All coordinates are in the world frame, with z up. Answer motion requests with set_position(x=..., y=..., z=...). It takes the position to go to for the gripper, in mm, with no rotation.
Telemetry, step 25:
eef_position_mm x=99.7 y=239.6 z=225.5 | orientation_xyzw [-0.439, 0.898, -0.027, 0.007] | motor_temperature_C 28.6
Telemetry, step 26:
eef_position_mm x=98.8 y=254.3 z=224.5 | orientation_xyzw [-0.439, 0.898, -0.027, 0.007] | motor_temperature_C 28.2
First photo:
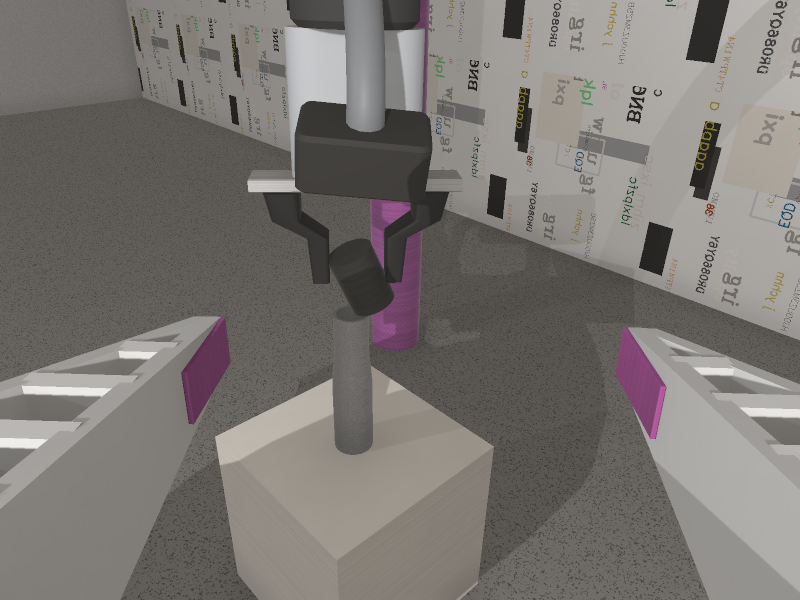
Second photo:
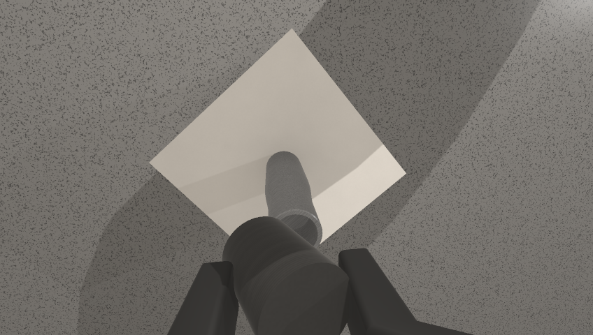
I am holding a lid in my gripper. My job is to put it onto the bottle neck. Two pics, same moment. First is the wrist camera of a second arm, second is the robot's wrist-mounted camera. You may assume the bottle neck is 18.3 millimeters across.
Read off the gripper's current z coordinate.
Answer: 224.5 mm

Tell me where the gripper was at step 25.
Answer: x=99.7 y=239.6 z=225.5
